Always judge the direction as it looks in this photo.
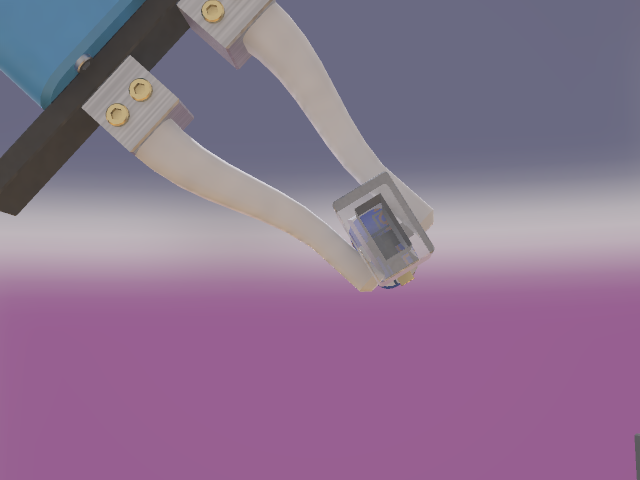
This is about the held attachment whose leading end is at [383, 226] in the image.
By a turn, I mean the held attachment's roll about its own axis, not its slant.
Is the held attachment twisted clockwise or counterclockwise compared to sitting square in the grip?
clockwise

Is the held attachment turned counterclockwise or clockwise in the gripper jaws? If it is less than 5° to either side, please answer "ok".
clockwise
